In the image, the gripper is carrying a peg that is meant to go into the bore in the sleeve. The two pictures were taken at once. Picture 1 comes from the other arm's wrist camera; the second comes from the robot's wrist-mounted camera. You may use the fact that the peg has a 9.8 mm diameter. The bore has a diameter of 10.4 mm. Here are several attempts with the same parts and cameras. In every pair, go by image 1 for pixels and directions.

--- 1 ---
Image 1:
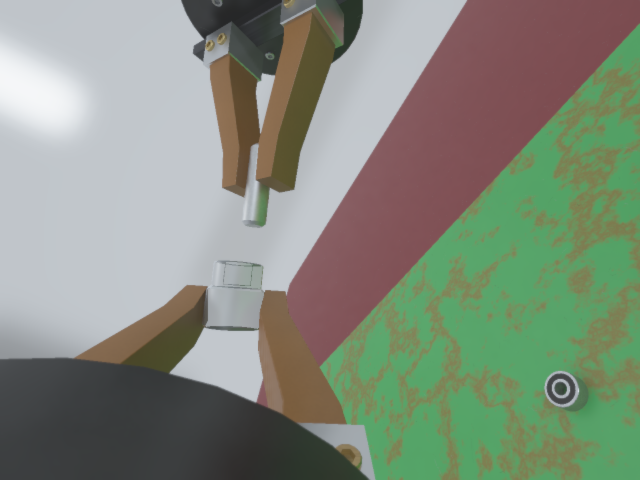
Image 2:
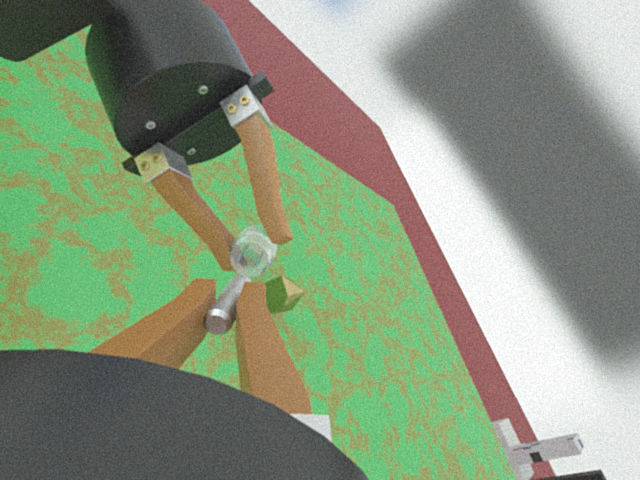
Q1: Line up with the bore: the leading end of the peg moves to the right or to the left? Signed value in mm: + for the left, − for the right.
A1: 3.9
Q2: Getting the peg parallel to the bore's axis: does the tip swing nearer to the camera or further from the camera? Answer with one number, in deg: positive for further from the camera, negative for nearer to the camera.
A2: -3
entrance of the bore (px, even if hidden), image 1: (239, 263)

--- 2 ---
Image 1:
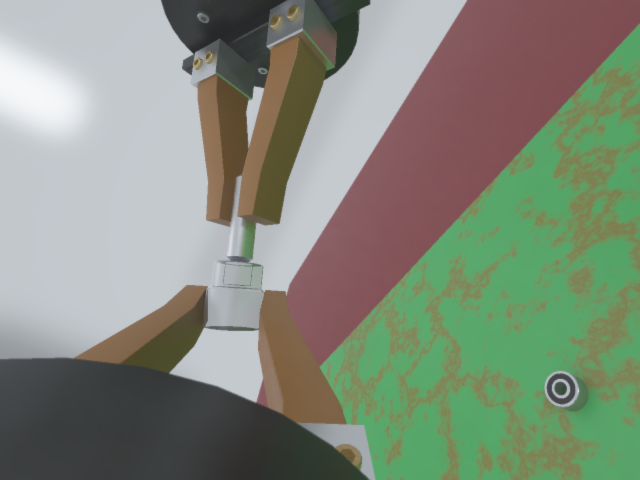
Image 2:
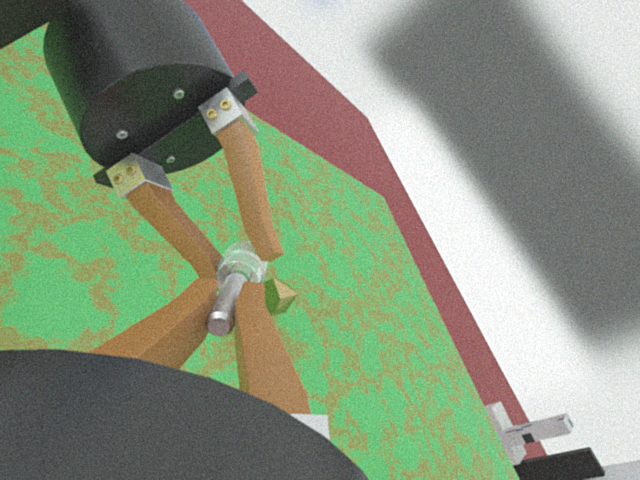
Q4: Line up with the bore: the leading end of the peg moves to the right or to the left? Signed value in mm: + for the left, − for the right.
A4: 0.0
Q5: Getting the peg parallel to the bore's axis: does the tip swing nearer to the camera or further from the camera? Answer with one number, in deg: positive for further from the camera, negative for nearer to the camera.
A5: 0
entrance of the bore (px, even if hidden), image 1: (239, 263)
